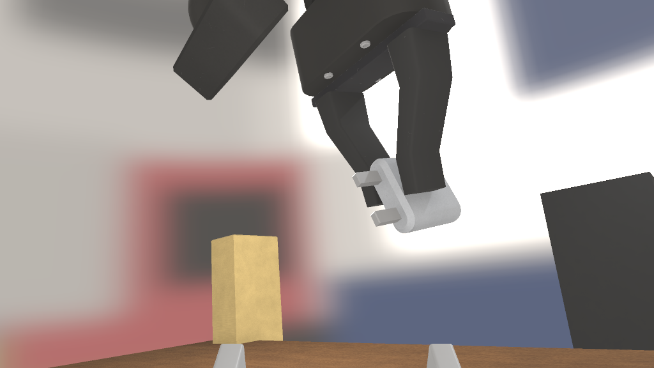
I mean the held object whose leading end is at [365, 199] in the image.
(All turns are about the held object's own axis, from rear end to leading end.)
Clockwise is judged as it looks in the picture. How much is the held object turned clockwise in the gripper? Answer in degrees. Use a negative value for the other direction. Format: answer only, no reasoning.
-18

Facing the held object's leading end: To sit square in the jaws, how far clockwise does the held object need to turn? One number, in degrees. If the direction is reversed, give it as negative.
18

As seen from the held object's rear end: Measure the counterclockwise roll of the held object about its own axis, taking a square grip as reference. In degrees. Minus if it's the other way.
-18
